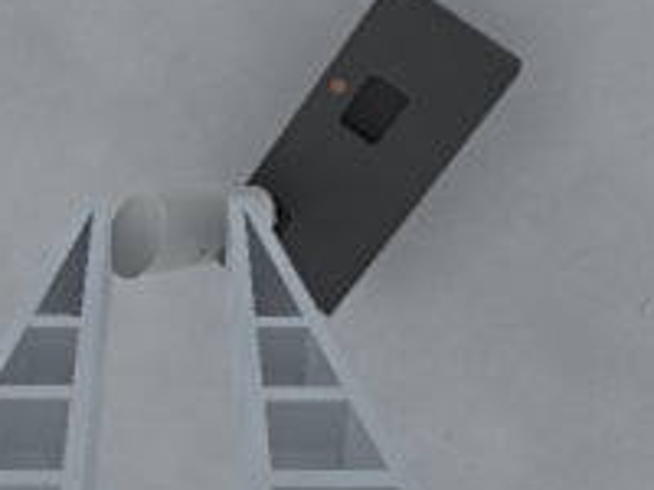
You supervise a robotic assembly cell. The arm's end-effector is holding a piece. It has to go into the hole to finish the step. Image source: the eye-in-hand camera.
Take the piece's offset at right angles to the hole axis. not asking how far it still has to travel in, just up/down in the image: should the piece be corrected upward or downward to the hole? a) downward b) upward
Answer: b
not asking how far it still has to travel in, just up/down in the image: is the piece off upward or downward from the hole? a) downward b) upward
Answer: a
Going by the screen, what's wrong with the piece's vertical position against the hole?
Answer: It's low
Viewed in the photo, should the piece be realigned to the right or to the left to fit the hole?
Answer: Right
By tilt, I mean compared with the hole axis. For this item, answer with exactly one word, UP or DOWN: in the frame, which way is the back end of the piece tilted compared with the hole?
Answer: UP
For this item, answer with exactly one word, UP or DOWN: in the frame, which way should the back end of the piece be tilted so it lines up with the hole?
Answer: DOWN
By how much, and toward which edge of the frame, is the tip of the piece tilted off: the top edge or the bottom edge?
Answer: 7° toward the bottom edge
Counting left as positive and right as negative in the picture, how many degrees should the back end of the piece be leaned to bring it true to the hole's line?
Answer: -30°
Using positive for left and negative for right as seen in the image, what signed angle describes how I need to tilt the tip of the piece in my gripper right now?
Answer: 30°
